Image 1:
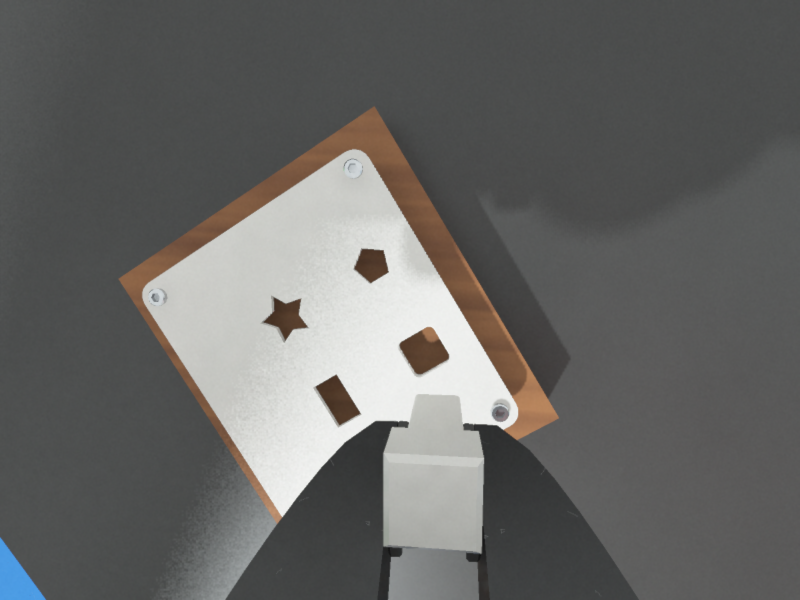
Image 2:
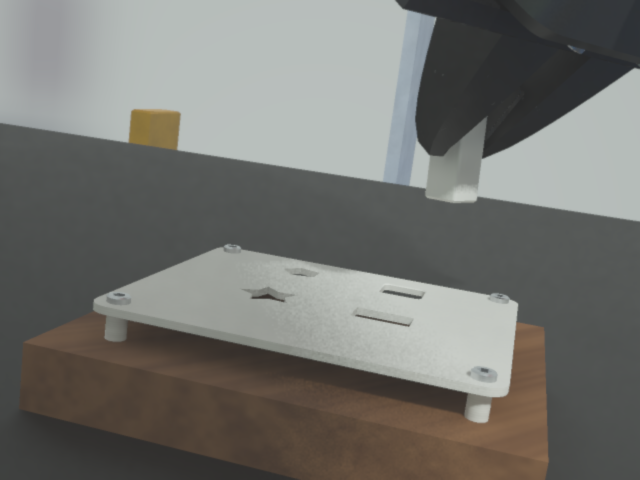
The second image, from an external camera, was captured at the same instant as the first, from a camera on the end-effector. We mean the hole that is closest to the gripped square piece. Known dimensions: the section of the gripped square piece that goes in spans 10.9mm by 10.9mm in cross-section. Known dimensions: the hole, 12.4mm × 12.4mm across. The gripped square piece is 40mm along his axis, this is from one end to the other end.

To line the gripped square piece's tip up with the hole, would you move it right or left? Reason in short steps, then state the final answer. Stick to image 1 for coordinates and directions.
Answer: Tip at (437, 415), hole at (424, 351)
Gap along the axis ≈ 28.7 mm
Pushed straight in, it lands at (437, 379)
Its miss has a component of 15.7 px right
Scale that way ≈ 3.28 px/mm
Offset = 15.7 / 3.28 = 4.8 mm
Answer: Left
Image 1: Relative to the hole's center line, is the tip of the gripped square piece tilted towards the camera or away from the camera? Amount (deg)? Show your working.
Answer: Tip at (437, 415)
30 mm back along its center line: (434, 475)
If it were straight, that would be at (436, 482)
The difference has a component of 6.0 px towards the camera
At about 5.42 px/mm, that's 6.0 / 5.42 = 1.1 mm
Its rear end leans asin(1.1 / 30) = 2° that way, so its tip points away from the camera
Answer: Away, 2°
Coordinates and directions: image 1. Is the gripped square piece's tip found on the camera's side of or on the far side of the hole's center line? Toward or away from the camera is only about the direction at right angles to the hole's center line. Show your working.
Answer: Image 1: tip at (437, 415), hole at (424, 351)
Image 2: tip at (450, 200), hole at (402, 291)
Let g be the gap along the axis, d the offset away from image 1's camera, and s the offset to the right in image 1
s ≈ 4.8 mm
In image 1 it looks 14.7 mm out along the axis: 0.24 g + 0.97 d - 0.07 s = 14.7
In image 2 it looks 27.5 mm out along the axis: 0.97 g - 0.15 d + 0.17 s = 27.5
Solving: g = 28.8 mm, d = 8.4 mm
Answer: Far side
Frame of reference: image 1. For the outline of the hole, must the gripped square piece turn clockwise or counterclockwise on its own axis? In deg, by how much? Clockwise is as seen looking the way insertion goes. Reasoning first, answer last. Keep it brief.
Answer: Across its tip, its midline runs from (417, 414) to (457, 416)
Matched to the hole, that would run from (420, 425) to (454, 406)
So it's rolled about 31° clockwise
Answer: Counterclockwise, 31°
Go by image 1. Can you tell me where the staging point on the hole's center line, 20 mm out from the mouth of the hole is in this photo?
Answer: (421, 370)
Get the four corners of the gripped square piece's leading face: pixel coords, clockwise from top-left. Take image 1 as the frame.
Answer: (417, 395), (457, 397), (456, 435), (417, 434)
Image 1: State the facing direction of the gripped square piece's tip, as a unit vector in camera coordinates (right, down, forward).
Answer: [0.10, -0.08, 0.99]
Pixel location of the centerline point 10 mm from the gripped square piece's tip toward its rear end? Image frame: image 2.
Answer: (454, 164)
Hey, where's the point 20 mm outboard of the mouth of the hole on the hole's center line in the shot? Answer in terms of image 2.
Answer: (412, 224)
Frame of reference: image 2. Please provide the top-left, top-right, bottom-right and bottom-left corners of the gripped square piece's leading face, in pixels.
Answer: (426, 197), (447, 197), (474, 202), (453, 202)
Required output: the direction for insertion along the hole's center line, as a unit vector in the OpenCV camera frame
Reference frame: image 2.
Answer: [-0.13, 0.97, 0.19]
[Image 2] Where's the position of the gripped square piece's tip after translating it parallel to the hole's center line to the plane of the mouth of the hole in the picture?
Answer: (434, 297)
